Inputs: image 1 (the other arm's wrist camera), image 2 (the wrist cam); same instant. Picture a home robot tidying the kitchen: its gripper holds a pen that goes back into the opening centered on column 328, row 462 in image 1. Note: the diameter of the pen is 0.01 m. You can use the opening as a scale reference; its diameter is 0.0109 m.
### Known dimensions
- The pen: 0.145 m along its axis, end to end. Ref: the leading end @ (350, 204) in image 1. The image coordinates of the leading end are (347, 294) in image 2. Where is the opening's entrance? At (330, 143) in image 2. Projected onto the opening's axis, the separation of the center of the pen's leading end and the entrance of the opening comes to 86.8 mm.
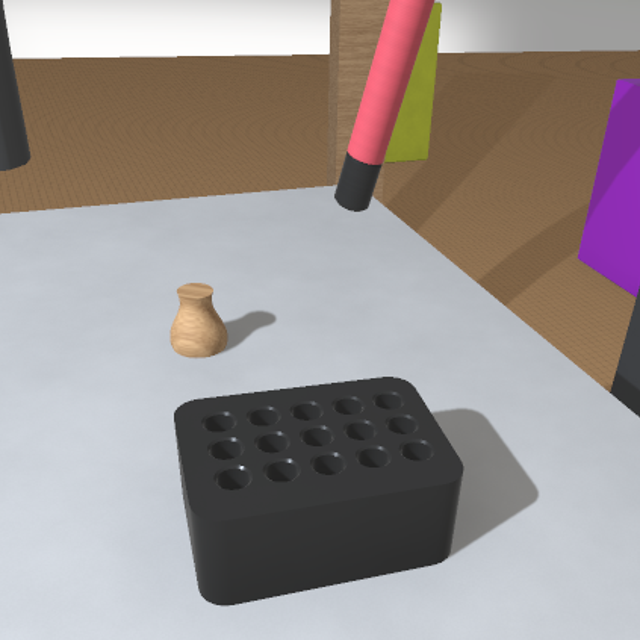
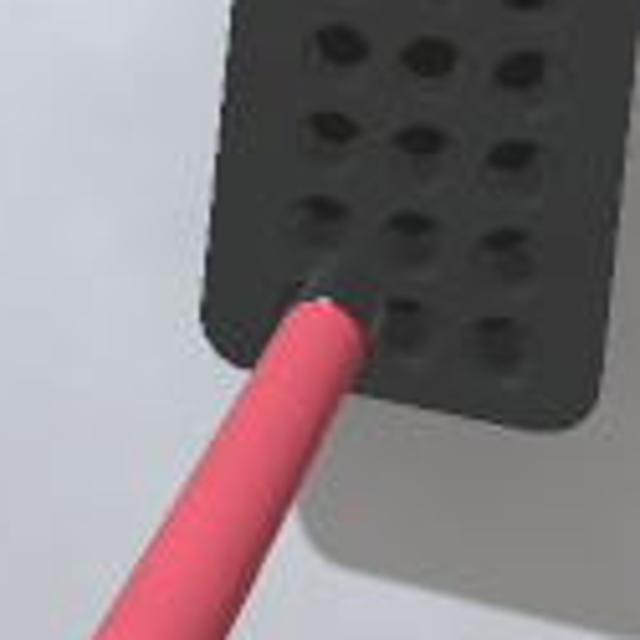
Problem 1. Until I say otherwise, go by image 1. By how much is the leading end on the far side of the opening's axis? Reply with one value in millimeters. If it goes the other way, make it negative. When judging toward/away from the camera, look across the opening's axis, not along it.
6.9
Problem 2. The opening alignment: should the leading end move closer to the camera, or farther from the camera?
closer
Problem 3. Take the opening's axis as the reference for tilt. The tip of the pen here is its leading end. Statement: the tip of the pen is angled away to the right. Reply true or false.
false
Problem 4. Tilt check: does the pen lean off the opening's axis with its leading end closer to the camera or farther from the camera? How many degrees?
farther, 6°
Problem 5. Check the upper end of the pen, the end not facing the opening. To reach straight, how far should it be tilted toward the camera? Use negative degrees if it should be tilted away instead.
-6°
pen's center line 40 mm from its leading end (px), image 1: (394, 58)
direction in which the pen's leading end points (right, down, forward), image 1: [-0.31, 0.72, 0.62]
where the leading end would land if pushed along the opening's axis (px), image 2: (358, 180)
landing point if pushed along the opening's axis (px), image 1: (341, 450)
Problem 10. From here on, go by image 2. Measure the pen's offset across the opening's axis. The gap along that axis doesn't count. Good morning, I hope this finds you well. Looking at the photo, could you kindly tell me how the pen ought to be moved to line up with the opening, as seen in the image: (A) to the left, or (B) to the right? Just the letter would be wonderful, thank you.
A
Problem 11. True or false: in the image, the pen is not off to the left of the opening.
True
